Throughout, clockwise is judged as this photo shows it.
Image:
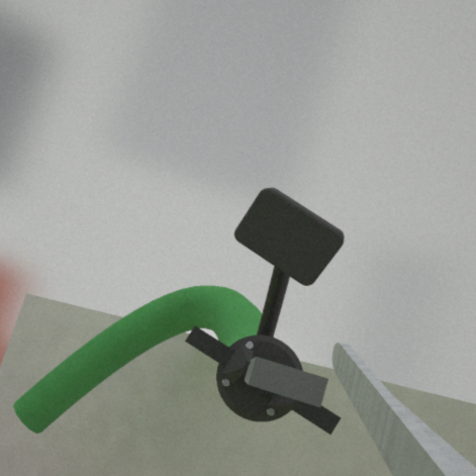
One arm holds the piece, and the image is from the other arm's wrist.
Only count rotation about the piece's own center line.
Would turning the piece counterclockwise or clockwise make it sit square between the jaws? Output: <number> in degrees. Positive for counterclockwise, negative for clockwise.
-16
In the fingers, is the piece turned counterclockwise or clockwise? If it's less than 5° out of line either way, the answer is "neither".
Counterclockwise
